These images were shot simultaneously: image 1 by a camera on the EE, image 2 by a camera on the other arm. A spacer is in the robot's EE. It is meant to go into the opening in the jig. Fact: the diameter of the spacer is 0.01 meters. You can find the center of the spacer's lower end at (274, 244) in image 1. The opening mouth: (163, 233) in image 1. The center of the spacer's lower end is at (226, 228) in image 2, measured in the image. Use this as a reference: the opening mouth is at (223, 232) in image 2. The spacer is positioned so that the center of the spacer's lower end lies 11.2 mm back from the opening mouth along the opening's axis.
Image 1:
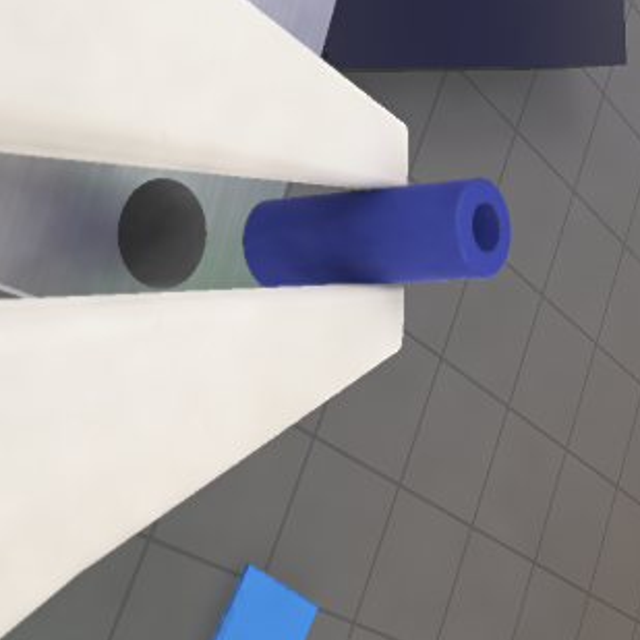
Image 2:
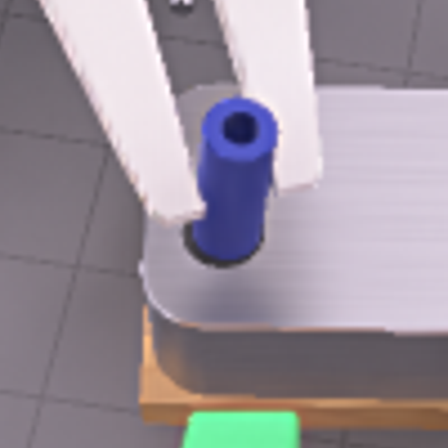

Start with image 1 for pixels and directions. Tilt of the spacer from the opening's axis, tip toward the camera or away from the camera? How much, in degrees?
Toward, 4 degrees

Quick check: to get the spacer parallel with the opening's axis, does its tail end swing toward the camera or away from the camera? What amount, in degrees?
Toward, 4 degrees

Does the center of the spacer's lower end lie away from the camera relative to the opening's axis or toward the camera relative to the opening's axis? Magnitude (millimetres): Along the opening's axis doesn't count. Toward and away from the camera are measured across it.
Away, 6.0 mm

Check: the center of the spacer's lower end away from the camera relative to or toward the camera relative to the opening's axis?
Away
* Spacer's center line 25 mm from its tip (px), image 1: (463, 229)
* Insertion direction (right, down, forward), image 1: [-0.82, -0.02, 0.57]
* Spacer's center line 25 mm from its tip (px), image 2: (239, 139)
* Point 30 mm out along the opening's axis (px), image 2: (215, 120)
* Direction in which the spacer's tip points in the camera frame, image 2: [-0.15, 0.45, 0.88]
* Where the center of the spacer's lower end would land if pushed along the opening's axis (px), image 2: (229, 267)
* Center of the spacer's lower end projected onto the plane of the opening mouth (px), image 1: (205, 242)

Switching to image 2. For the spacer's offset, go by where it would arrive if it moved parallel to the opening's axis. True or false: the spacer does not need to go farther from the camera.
False

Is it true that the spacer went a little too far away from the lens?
No
